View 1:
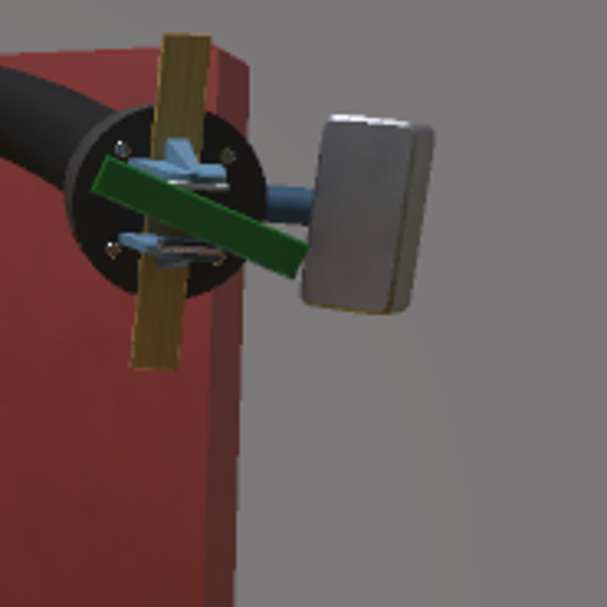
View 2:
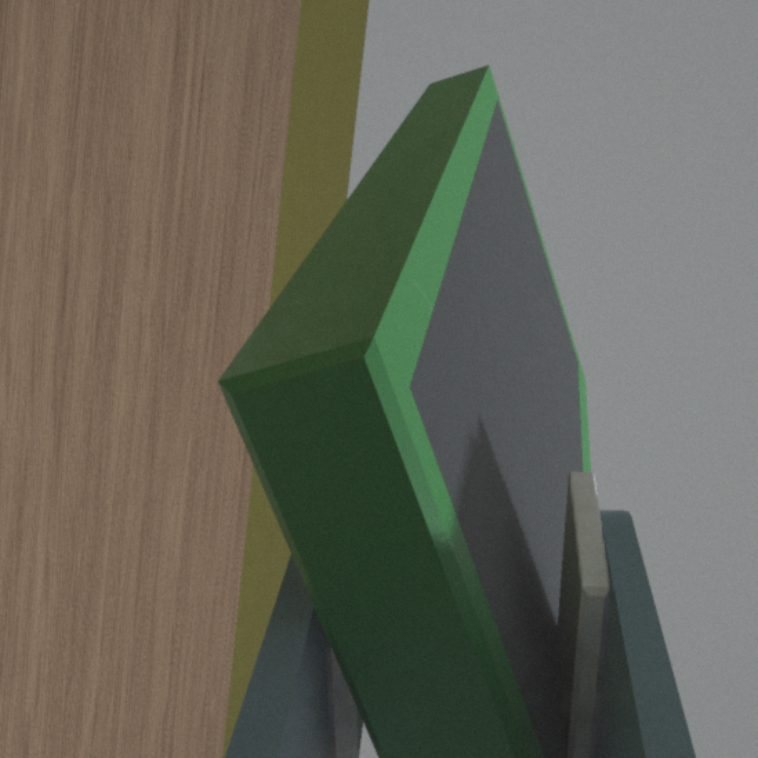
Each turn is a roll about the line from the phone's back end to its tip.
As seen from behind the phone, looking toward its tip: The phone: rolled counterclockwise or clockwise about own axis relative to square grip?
Counterclockwise
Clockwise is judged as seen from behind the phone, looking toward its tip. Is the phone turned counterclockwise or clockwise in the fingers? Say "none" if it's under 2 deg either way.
Counterclockwise
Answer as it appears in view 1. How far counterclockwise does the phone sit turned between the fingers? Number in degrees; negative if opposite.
-19.2
